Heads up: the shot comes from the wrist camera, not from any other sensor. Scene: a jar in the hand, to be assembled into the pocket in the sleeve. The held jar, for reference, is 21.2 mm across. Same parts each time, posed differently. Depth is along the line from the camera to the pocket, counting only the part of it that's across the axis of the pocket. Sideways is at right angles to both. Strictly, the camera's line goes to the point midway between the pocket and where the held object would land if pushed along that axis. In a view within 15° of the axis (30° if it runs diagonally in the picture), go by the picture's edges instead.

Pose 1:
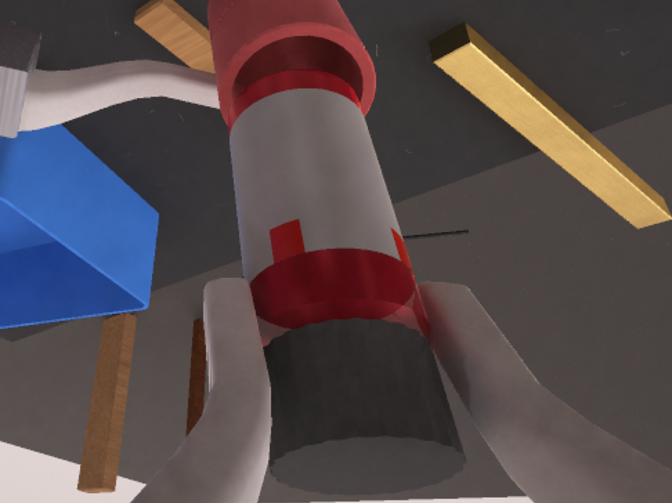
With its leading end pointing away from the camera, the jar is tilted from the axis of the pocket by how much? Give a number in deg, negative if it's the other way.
-12
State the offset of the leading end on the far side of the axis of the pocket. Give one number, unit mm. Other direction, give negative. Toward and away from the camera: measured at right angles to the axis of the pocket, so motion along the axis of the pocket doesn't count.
-1.2
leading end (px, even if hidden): x=290, y=108

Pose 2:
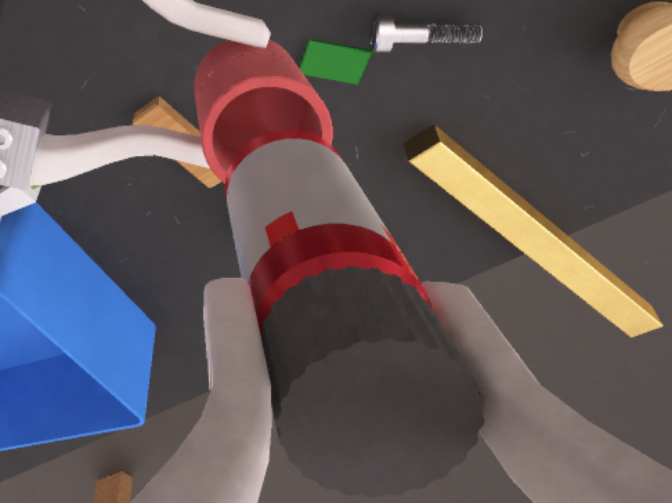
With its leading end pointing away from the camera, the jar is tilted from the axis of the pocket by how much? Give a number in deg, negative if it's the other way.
0
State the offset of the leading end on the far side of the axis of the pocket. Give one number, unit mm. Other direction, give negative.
0.0
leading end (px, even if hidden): x=283, y=180

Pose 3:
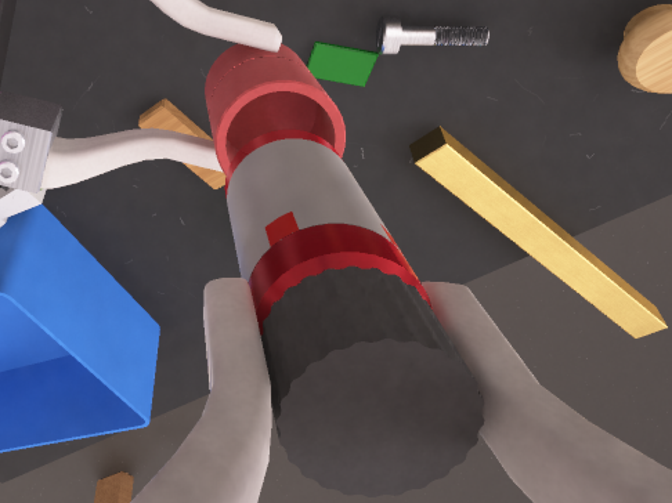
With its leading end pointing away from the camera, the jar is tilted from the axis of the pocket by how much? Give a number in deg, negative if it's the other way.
0
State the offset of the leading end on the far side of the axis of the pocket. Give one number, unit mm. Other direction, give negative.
-2.1
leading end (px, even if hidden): x=283, y=180

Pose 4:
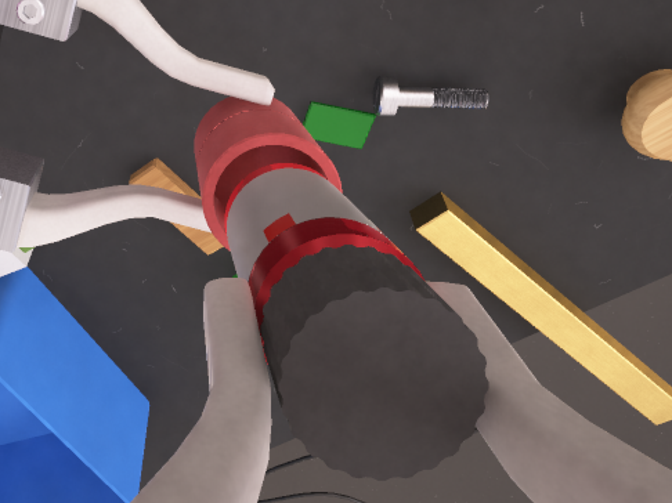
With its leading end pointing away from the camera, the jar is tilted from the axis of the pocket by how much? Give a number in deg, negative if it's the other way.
+6
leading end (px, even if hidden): x=282, y=217
